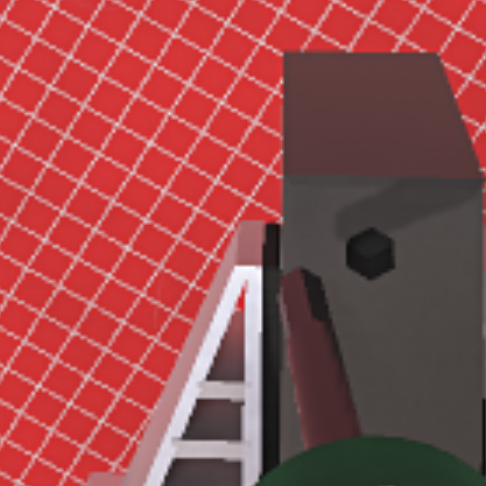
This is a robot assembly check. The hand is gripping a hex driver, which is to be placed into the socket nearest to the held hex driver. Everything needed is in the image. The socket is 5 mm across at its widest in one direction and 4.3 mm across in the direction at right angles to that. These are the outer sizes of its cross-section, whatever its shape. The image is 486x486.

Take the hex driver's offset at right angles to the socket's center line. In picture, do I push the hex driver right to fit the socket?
Yes
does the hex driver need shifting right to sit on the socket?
yes
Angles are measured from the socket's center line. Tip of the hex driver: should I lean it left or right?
Right.
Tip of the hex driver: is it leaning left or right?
Left.
